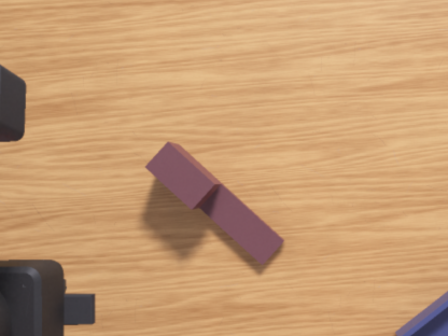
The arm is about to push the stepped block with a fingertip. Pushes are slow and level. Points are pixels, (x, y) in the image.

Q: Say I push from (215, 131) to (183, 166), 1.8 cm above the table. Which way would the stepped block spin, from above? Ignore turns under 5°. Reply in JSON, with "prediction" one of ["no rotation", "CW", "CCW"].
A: {"prediction": "CCW"}
